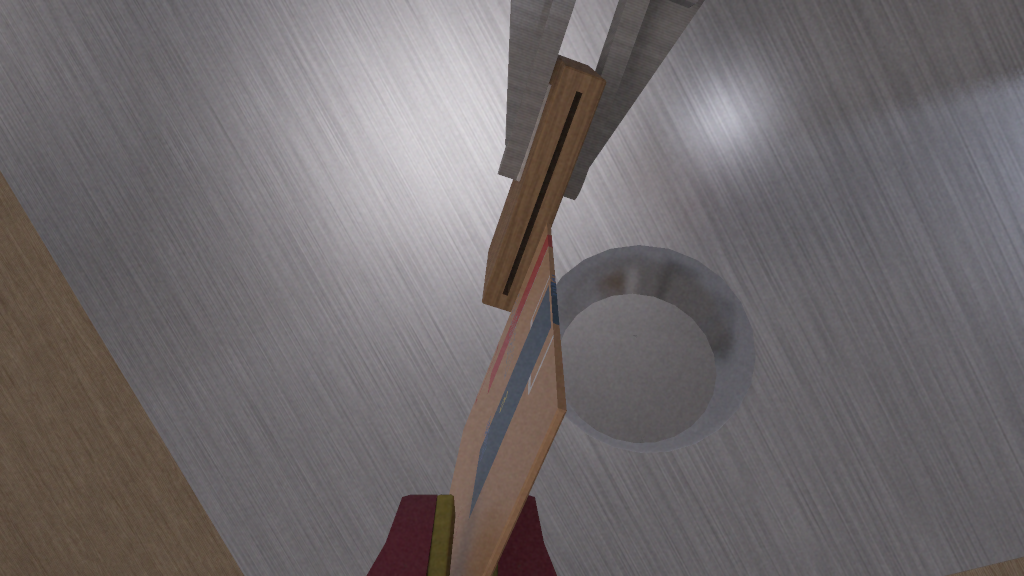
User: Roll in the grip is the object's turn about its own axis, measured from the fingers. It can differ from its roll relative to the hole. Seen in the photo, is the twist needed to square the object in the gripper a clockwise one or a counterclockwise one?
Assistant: It's a counterclockwise twist.
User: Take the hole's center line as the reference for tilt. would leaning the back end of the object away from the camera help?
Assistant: yes
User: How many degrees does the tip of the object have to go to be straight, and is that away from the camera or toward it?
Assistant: 6°, toward the camera
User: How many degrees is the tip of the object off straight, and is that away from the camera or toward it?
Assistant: 6°, away from the camera
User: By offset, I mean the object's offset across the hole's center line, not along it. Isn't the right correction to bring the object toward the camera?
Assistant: Yes
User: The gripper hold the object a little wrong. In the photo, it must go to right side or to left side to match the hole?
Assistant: Right side
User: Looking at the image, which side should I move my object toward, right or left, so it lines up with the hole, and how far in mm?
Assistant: Right, 8.8 mm
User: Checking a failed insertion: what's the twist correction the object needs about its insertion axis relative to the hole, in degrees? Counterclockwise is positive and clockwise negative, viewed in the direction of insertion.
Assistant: 2°
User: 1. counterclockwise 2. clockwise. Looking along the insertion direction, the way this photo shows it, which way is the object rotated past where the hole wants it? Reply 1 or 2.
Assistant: 2
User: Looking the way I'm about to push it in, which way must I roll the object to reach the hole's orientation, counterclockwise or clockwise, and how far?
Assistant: Counterclockwise, 2°.
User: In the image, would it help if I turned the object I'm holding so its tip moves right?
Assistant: No
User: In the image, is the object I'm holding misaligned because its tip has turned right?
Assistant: Yes
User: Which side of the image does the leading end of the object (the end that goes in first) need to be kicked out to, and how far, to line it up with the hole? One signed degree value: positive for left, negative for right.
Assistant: 2°
